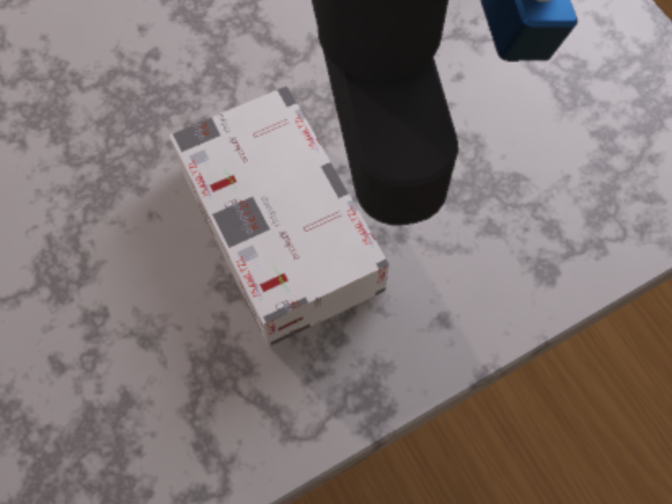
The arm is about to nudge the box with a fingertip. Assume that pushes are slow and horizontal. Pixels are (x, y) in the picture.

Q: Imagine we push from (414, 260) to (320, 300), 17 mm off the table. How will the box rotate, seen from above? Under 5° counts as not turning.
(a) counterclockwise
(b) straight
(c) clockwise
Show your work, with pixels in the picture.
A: In the picture, it goes mostly left.
The center of mass is at (277, 213).
The push's line passes below the center of mass.
Pushing left, below the center of mass, turns it clockwise.
Answer: c
